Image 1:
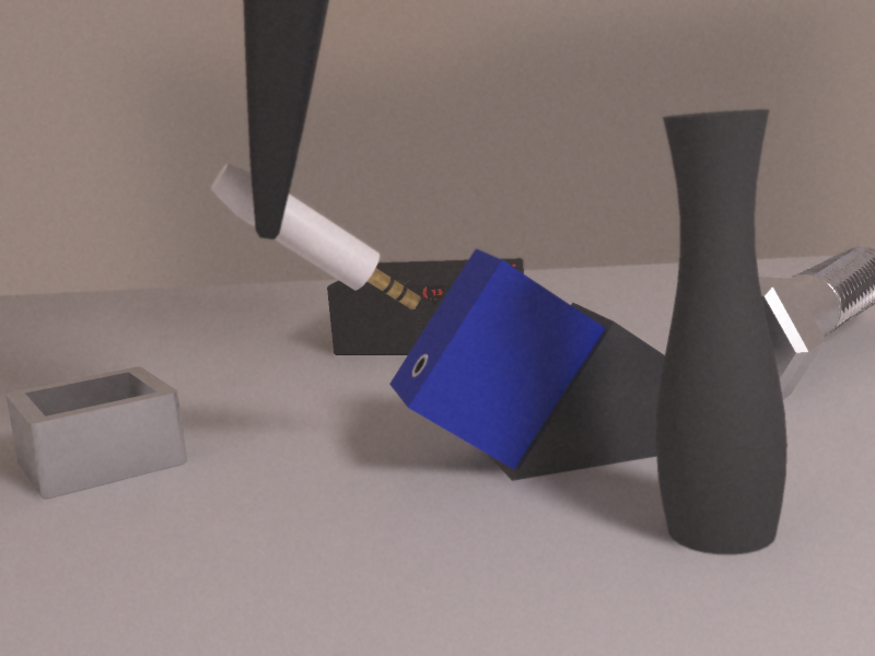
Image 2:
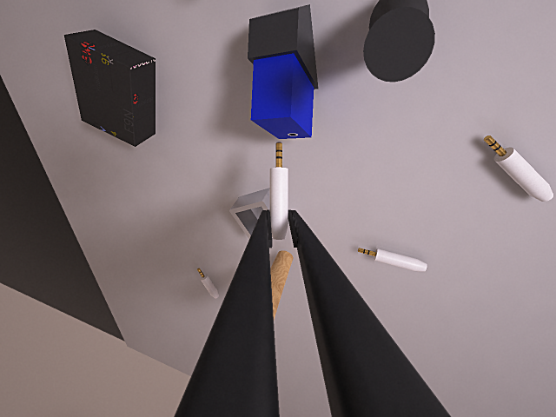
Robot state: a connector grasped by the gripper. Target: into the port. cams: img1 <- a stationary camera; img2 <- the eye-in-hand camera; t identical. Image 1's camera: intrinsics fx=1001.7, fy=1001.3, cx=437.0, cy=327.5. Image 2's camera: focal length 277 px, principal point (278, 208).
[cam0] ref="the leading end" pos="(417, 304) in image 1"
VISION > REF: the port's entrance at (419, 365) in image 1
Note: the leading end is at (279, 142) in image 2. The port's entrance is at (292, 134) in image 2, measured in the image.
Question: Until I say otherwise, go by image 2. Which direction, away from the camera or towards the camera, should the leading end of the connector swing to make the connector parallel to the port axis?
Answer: Towards
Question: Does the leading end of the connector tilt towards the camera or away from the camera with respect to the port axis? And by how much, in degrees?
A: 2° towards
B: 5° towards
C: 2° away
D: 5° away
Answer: C
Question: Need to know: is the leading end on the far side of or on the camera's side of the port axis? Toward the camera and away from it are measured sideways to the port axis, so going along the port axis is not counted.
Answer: Camera's side
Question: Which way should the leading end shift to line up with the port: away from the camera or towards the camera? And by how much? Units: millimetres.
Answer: 9.1 mm away
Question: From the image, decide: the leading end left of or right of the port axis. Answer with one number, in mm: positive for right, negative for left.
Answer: -7.3
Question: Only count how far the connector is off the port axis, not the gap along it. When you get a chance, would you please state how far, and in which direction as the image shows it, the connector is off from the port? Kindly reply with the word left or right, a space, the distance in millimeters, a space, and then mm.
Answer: left 7.3 mm
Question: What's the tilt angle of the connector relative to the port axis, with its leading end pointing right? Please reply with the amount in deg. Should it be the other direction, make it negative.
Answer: -3
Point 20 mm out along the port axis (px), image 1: (344, 320)
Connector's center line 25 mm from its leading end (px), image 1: (324, 244)
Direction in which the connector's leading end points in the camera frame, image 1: [0.78, 0.50, 0.36]
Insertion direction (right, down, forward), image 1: [0.81, 0.50, 0.31]
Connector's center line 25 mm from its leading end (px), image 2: (279, 189)
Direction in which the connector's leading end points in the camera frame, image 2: [0.00, -1.00, 0.03]
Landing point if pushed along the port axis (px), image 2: (279, 129)
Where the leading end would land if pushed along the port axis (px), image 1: (442, 320)
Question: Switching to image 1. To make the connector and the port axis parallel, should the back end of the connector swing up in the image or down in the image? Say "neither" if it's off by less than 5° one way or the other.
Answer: neither
